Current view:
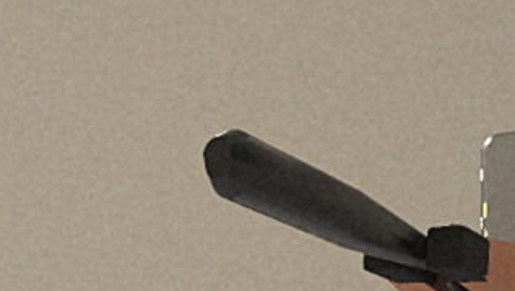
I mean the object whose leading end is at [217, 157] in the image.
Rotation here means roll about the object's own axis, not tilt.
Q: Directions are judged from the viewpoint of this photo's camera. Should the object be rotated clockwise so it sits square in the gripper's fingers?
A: Yes
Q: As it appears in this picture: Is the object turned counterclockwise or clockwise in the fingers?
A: Counterclockwise
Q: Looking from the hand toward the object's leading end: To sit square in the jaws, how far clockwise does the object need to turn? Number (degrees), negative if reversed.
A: -17
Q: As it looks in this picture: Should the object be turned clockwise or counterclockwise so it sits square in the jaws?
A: Clockwise
